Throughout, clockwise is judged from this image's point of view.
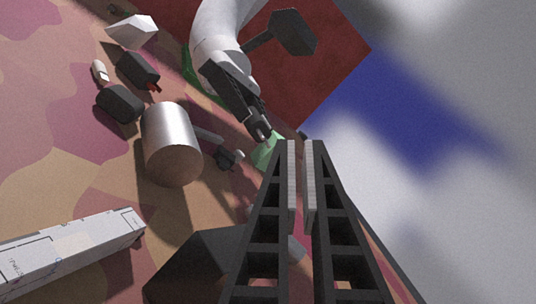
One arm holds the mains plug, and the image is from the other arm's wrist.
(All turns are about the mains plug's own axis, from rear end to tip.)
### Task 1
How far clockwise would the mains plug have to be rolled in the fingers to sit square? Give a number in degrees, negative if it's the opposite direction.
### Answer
-12.8
